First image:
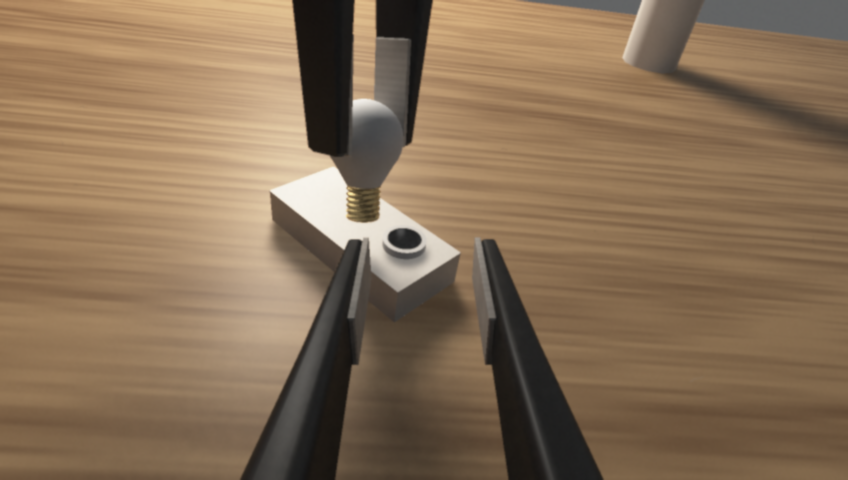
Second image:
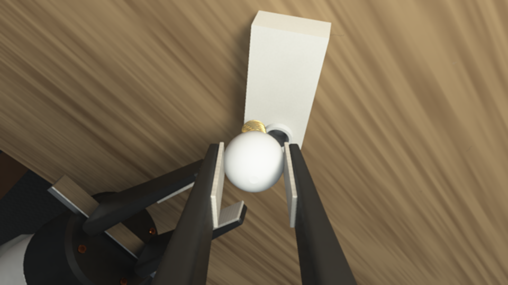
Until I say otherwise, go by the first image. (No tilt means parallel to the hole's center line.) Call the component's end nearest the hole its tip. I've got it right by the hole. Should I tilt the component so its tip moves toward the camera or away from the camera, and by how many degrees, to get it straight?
Tip away from the camera, 18.2°
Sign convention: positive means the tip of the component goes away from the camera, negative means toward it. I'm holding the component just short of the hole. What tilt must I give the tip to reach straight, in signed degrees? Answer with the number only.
18.2
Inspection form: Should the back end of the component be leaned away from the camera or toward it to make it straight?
The back end should be leaned 18.2° toward the camera.
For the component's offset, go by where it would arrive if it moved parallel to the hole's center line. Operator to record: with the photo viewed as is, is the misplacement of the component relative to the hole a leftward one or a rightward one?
Leftward
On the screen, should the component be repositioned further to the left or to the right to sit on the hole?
It should be repositioned further to the right.
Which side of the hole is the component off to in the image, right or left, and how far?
Left, 15 mm
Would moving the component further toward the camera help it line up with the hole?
No
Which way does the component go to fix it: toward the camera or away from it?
Away from the camera, 1 mm.
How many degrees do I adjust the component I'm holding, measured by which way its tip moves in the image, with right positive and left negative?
-2.5°
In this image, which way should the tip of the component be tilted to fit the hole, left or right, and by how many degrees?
Left, 2.5 degrees
